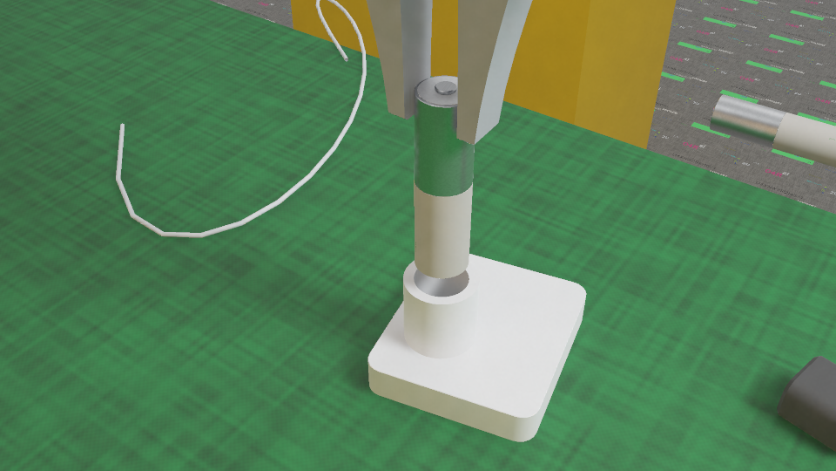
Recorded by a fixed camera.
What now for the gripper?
It's lined up and straight, so slide it straight in.
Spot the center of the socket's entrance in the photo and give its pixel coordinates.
[441, 278]
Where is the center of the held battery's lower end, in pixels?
[441, 261]
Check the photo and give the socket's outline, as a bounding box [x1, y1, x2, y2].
[413, 260, 469, 297]
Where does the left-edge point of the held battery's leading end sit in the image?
[414, 260]
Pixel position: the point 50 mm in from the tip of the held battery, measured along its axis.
[444, 134]
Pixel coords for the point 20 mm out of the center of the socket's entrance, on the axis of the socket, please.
[442, 232]
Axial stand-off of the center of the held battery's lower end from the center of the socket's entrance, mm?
7.7 mm
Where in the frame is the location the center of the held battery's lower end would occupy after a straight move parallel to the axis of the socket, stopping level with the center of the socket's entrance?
[441, 278]
